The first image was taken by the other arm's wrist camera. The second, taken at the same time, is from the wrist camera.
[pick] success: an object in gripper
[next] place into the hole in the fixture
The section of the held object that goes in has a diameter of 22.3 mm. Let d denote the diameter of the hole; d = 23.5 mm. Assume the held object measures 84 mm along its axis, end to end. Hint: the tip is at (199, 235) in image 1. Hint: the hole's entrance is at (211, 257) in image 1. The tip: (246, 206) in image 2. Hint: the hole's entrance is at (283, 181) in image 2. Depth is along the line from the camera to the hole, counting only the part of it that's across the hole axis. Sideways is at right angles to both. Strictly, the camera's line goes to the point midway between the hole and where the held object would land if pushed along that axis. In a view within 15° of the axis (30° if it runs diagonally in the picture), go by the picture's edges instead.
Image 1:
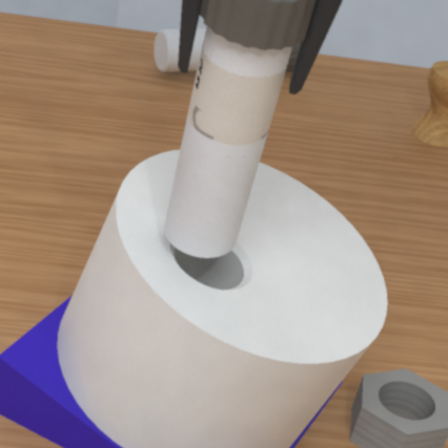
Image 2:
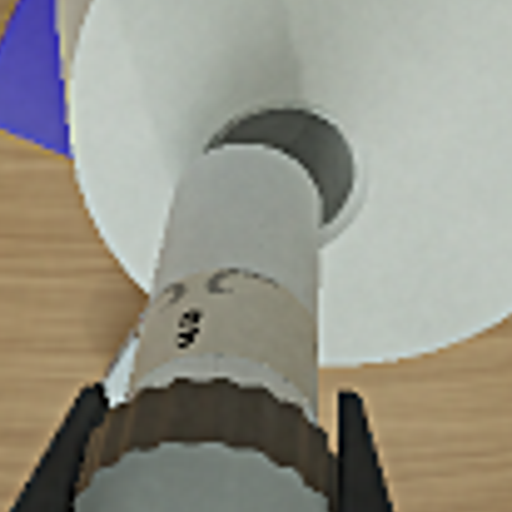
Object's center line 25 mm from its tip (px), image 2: (236, 284)
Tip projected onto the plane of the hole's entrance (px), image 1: (191, 251)
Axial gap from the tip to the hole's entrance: 7 mm
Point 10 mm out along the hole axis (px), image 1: (225, 233)

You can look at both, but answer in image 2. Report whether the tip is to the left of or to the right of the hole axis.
Left

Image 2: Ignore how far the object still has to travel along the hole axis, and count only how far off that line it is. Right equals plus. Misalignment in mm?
-7 mm
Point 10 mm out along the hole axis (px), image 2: (295, 206)
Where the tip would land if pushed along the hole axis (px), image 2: (239, 188)
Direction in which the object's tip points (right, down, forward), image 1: [-0.15, 0.63, 0.76]
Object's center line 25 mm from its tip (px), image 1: (216, 168)

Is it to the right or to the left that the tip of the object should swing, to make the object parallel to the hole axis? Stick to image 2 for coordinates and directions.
Left

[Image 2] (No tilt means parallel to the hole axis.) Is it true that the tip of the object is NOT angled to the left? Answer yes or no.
yes
